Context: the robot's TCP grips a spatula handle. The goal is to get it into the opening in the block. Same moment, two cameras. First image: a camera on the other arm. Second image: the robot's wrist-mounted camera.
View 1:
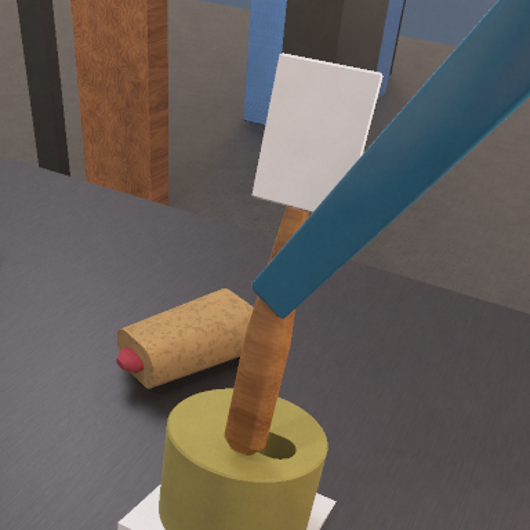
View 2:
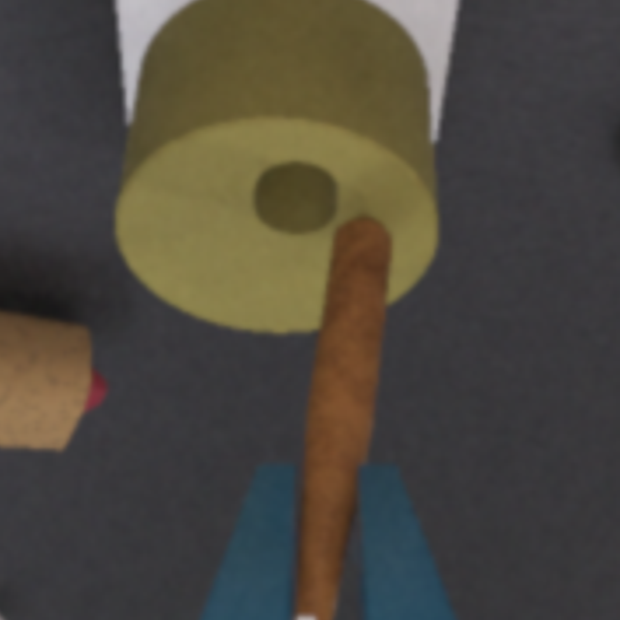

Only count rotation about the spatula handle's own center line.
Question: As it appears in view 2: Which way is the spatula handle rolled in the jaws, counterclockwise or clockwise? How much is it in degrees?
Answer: 0°
